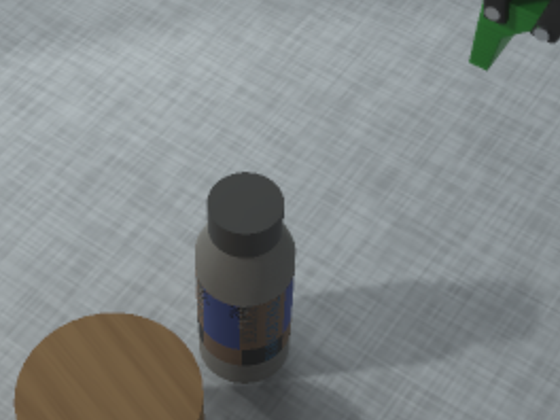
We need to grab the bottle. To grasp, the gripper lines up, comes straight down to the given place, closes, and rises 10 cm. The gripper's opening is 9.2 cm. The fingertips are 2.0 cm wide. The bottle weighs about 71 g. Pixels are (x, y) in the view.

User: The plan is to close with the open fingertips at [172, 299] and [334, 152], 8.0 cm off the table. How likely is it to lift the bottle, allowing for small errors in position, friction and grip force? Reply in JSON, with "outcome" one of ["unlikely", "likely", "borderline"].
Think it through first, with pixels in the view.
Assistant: Way in: clear.
The fingers overlap it by 2.0 cm from their tips.
Width at the pads: 3.1 cm
Once gripped, the pads press on it about 15° from head-on.
Weight: about 71 g
Center of mass: [244, 285], 0.0 cm horizontally from the middle of where it's gripped
The pads can hold that.
Answer: {"outcome": "likely"}
